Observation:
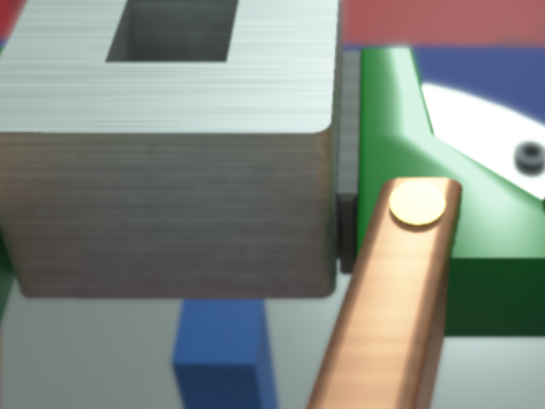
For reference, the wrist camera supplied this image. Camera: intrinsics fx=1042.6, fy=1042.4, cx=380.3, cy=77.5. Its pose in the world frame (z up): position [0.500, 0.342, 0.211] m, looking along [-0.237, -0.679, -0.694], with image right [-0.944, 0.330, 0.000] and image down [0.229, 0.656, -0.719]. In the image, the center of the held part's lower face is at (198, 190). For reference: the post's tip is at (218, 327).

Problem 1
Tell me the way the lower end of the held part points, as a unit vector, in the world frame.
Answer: [0.04, 0.11, -0.99]
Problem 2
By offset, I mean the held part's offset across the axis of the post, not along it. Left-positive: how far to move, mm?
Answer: 0.7 mm
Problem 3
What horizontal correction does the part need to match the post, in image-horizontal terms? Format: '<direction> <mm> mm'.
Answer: left 0.7 mm
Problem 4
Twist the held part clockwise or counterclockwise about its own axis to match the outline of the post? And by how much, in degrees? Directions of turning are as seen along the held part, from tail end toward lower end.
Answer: clockwise, 1°
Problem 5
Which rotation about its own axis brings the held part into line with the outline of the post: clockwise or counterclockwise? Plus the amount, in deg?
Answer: clockwise, 1°
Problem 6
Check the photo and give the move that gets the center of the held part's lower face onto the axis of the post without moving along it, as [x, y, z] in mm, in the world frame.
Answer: [0.6, -0.2, 0.0]
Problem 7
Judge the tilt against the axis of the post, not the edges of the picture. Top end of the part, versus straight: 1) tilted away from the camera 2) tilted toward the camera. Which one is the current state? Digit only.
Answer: 1
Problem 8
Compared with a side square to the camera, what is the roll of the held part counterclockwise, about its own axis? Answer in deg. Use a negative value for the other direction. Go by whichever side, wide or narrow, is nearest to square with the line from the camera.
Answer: -13
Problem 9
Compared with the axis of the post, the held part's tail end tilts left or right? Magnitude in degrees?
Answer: right, 2°
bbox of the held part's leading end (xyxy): [16, 101, 345, 301]
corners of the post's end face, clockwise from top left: (184, 291), (263, 293), (255, 364), (170, 362)
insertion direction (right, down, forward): [0.00, 0.72, 0.69]
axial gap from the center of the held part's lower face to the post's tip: 24.6 mm
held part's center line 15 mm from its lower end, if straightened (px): (178, 82)
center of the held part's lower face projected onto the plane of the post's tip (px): (224, 327)
